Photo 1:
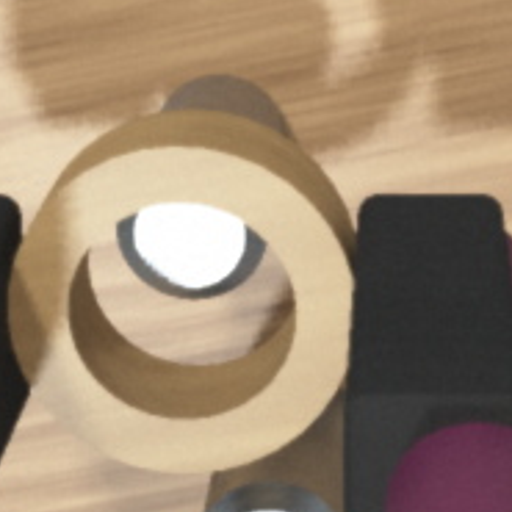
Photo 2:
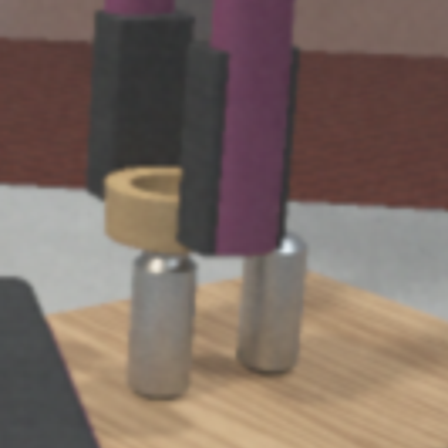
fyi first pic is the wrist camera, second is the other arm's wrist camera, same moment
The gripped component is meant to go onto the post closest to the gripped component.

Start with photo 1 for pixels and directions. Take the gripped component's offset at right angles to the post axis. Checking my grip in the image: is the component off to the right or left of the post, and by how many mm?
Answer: Right, 1 mm

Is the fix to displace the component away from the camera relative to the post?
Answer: No

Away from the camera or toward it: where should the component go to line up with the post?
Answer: Toward it
